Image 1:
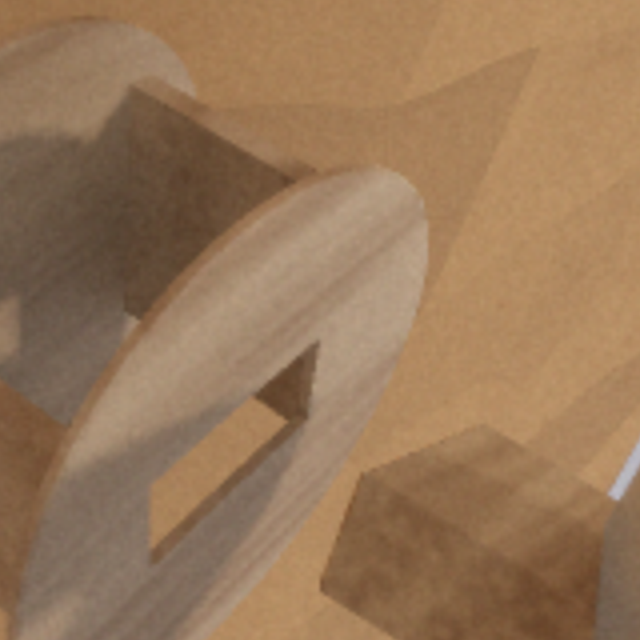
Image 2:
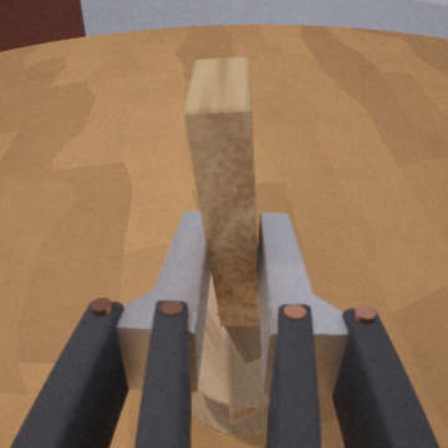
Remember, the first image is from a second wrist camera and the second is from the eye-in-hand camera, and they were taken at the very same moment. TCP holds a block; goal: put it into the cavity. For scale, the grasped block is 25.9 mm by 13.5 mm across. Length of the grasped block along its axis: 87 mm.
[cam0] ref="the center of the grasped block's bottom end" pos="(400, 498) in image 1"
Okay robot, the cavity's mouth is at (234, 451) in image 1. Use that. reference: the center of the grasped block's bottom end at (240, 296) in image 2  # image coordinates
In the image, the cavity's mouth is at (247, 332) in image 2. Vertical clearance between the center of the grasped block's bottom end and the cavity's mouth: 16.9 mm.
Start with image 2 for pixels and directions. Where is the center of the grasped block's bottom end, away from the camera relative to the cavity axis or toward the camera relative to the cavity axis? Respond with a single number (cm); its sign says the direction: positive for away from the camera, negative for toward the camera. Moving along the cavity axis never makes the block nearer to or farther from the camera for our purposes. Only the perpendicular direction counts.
0.52

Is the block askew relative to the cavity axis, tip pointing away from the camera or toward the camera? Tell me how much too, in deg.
away, 3°

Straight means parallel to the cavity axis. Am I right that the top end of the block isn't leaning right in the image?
Yes

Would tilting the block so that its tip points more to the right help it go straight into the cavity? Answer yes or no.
no

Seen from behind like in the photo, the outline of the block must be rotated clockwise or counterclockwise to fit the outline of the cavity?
counterclockwise
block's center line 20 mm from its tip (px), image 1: (564, 596)
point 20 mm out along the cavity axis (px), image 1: (387, 556)
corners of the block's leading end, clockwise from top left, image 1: (360, 473), (473, 427), (434, 519), (320, 579)
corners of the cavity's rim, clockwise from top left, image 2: (216, 313), (247, 301), (279, 351), (247, 366)
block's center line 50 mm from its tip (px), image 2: (231, 199)
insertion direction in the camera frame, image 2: [0.00, 0.66, 0.75]
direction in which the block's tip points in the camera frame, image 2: [0.09, 0.63, 0.77]
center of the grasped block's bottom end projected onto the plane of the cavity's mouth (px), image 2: (238, 320)
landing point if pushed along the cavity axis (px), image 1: (273, 413)

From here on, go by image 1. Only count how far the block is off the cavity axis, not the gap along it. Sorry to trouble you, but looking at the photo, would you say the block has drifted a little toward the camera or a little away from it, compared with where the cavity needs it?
away
